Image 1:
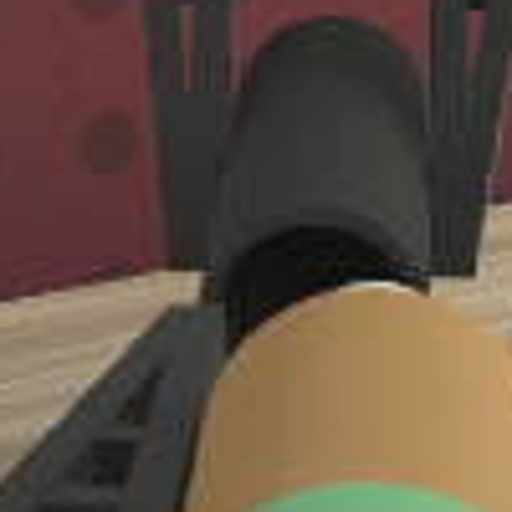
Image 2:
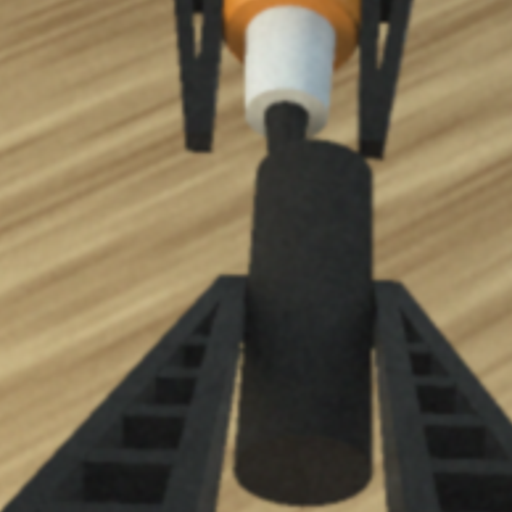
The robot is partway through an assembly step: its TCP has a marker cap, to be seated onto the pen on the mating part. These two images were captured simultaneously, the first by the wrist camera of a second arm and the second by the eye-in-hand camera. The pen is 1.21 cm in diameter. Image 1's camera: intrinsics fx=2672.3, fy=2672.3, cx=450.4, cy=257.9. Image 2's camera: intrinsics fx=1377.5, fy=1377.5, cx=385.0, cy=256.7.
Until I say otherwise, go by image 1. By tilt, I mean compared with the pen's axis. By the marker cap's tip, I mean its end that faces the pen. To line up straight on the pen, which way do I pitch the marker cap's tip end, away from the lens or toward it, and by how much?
Toward the lens, 5°

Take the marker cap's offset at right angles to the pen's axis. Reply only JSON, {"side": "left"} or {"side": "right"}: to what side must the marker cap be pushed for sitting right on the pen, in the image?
{"side": "right"}

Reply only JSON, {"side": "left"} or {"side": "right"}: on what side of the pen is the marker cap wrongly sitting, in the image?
{"side": "left"}
